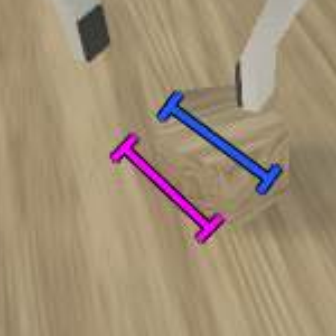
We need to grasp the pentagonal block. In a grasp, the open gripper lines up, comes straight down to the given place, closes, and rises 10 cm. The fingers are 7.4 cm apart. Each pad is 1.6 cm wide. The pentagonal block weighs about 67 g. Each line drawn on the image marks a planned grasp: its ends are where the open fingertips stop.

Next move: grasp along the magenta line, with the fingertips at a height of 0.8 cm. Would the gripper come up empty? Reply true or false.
true
